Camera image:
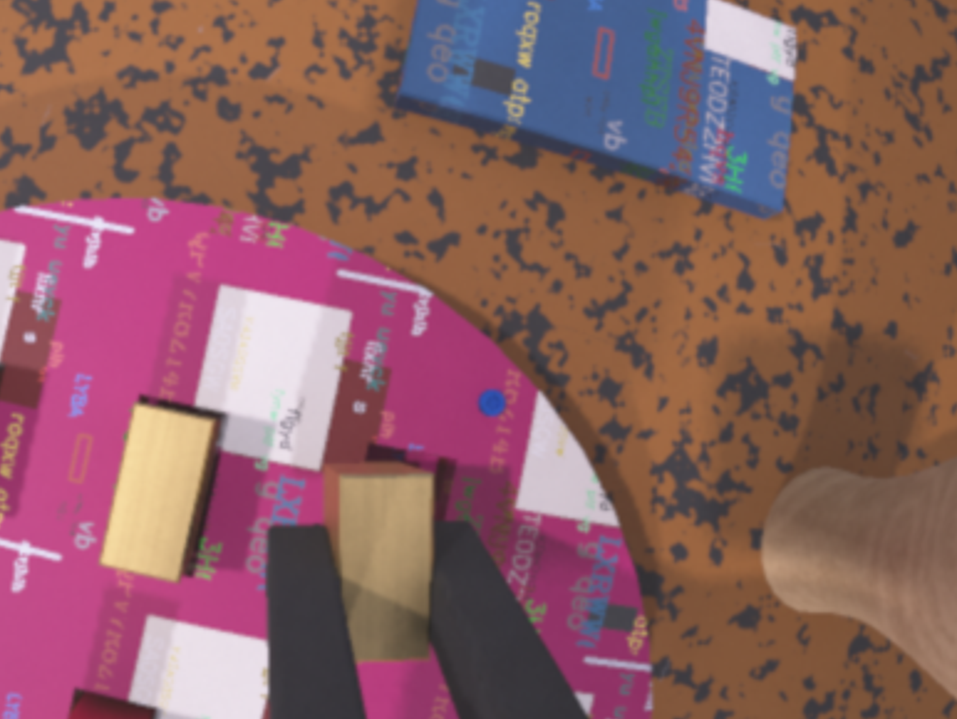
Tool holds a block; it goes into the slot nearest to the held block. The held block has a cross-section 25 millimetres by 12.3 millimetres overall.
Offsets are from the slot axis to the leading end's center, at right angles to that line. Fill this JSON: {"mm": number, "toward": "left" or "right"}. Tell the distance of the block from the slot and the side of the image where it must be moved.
{"mm": 6.0, "toward": "right"}
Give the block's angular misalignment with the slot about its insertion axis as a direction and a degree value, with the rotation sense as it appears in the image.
anticlockwise 12.1 deg
